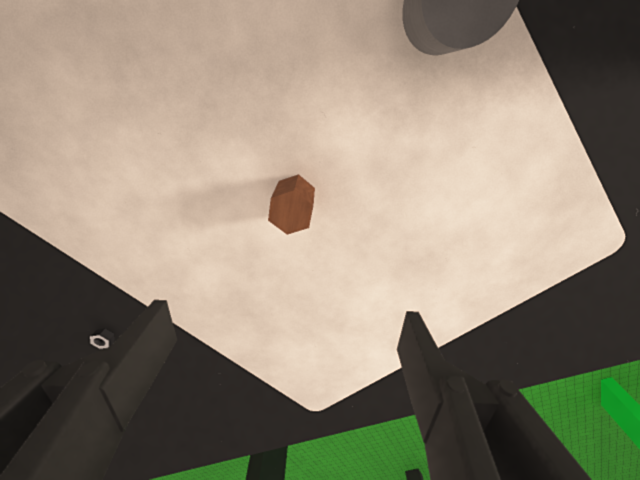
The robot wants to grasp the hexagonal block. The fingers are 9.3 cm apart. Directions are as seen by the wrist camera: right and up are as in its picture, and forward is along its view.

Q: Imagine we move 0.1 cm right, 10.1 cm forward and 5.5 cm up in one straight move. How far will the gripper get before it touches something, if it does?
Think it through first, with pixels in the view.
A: Path of the gripper's tip: (287, 326) to (304, 214)
Height above the table: 14.9 cm to 3.4 cm
Nothing is in the way.
Answer: All the way

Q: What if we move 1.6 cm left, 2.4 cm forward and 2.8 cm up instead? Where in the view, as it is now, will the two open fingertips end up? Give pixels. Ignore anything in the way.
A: (165, 249) and (355, 258)

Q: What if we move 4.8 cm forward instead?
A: (215, 297) and (377, 304)

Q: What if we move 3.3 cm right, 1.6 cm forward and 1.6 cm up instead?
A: (262, 276) and (463, 285)

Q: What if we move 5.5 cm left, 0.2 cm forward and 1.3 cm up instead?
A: (40, 288) and (267, 298)

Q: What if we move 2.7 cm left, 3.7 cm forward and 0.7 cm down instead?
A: (157, 315) and (332, 323)

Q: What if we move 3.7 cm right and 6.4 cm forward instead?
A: (284, 292) and (431, 299)

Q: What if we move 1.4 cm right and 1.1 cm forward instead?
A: (218, 313) and (426, 323)

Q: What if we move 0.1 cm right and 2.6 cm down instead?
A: (175, 384) and (403, 393)
